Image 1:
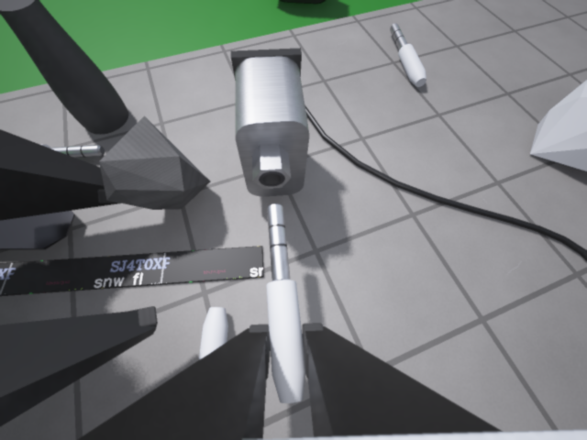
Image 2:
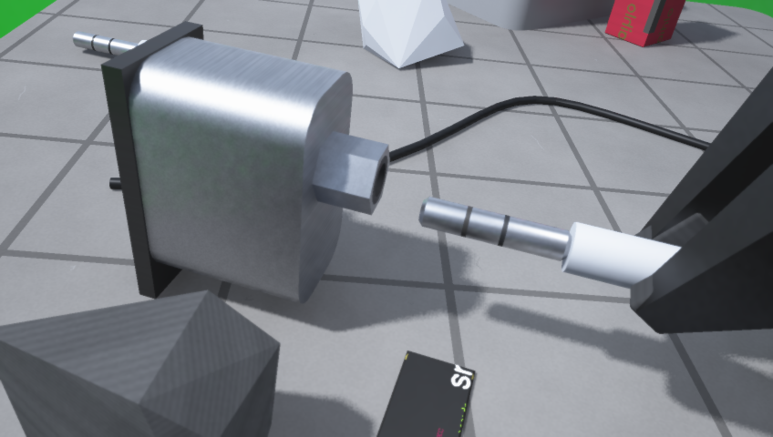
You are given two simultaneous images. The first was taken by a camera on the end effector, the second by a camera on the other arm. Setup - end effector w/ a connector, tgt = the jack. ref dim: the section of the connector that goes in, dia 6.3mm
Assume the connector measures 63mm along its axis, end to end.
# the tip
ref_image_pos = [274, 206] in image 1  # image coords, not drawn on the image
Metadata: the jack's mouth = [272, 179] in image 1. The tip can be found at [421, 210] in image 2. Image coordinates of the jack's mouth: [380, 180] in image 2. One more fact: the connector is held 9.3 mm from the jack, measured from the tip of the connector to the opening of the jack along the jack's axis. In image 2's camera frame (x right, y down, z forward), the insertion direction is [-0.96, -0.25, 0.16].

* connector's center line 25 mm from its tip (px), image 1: [280, 269]
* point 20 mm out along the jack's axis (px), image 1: [275, 226]
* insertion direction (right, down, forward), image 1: [-0.08, -0.90, 0.43]
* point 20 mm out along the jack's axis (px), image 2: [477, 204]
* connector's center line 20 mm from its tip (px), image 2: [518, 234]
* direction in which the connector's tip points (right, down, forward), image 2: [-0.96, -0.24, 0.15]
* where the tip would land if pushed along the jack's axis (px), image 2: [378, 199]
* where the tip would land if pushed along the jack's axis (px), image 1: [273, 186]
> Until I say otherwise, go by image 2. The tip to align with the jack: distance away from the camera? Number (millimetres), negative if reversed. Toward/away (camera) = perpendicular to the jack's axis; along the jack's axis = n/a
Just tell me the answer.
-3.0
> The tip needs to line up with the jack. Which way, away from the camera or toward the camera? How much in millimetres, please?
3.0 mm toward
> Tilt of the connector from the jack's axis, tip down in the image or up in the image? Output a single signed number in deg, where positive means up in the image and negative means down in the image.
0
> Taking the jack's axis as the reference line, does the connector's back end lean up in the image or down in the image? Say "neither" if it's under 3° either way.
neither
